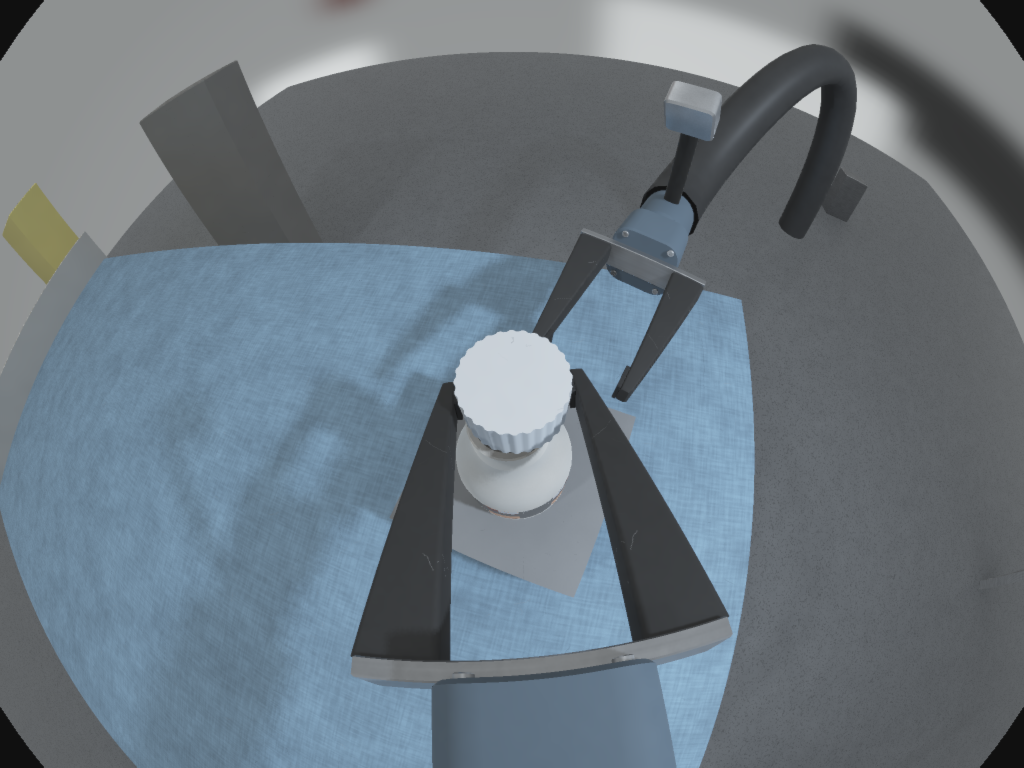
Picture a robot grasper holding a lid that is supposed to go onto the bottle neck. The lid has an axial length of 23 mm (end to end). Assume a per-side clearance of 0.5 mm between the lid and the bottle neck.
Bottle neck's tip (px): (507, 419)
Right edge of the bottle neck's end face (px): (548, 413)
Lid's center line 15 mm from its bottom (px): (513, 387)
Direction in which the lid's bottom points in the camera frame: [0.05, 0.46, 0.88]
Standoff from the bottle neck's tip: 15.3 mm
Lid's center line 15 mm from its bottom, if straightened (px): (513, 387)
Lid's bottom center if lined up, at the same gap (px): (505, 405)
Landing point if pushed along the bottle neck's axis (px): (516, 417)

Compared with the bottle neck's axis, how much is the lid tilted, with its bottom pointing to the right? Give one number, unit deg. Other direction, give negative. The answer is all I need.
0

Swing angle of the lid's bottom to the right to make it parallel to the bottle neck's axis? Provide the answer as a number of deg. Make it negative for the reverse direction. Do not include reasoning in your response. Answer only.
0

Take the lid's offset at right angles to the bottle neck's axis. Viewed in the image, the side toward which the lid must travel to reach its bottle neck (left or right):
Left
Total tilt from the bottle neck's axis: 0°
